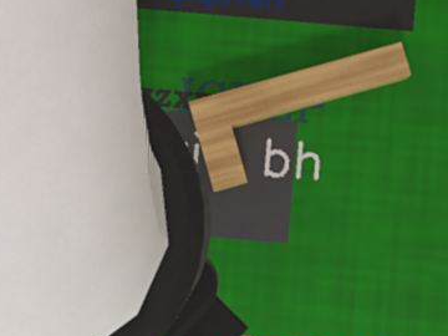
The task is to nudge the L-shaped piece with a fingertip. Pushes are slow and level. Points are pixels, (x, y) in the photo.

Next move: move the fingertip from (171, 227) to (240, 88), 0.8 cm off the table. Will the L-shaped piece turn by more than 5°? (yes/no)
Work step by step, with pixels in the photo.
In the photo, it goes mostly up.
The center of mass is at (283, 104).
The push's line passes left of the center of mass.
Pushing up, left of the center of mass, turns it clockwise.
Answer: yes
